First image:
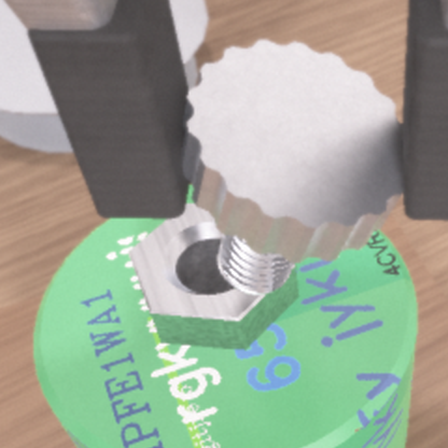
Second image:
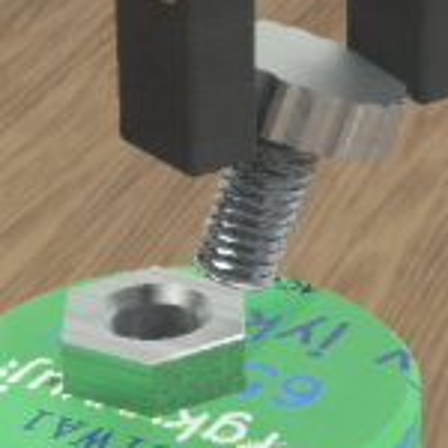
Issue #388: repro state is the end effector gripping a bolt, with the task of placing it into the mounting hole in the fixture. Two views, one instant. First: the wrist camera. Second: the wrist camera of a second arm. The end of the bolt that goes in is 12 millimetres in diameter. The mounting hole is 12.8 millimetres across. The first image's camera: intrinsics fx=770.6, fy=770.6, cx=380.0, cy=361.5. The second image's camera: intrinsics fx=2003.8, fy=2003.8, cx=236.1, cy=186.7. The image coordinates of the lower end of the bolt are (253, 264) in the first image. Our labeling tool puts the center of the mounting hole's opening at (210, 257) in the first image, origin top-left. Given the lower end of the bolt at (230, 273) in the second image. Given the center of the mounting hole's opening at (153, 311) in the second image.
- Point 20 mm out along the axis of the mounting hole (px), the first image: (189, 167)
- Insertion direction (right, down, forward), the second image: [0.01, 0.91, 0.42]
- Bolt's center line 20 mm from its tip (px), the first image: (281, 189)
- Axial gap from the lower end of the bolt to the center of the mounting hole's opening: 6.1 mm
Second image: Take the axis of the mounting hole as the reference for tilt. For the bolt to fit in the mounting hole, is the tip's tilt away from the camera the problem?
No
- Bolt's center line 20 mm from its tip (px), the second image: (278, 144)
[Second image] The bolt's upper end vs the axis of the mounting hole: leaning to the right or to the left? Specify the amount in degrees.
Right, 20°
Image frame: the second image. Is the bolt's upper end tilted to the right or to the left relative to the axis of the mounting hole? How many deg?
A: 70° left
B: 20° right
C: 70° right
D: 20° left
B
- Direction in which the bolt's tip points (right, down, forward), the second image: [-0.33, 0.89, 0.32]
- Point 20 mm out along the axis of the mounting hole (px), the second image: (149, 181)
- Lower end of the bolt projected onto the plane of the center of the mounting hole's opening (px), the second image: (231, 311)
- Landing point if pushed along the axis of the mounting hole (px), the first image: (257, 288)
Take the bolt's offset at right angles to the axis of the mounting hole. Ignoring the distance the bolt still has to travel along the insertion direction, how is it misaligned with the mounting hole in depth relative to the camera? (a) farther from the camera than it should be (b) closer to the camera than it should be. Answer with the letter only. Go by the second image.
b
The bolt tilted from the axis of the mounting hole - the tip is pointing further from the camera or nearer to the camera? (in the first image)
Further
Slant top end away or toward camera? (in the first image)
away
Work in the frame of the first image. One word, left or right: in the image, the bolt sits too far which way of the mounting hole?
right
